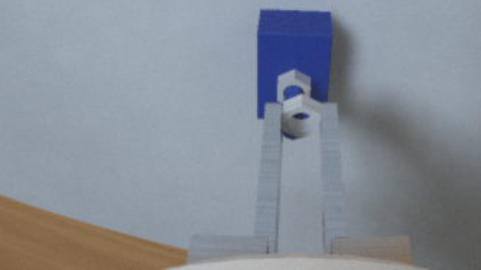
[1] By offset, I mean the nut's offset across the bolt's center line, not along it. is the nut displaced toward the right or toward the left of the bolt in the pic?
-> toward the right
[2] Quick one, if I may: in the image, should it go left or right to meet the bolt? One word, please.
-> left
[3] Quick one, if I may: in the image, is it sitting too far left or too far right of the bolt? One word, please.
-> right
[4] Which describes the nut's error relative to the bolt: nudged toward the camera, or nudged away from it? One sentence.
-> It's nudged toward the camera.
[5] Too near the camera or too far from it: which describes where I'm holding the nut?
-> Too near the camera.
